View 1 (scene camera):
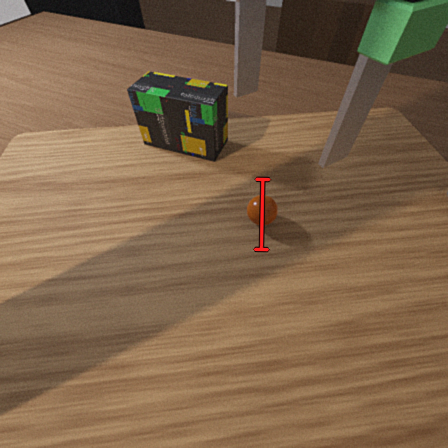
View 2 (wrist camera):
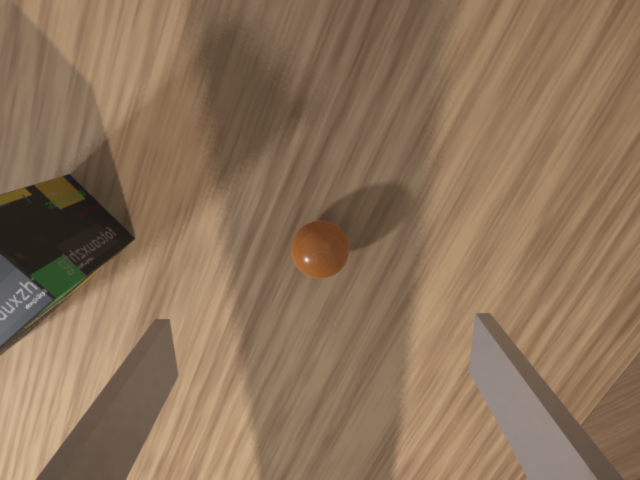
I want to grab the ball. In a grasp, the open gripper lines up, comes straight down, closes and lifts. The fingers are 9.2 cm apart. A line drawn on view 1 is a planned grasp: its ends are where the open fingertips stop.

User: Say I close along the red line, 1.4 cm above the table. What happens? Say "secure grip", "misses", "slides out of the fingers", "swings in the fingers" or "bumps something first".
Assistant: secure grip
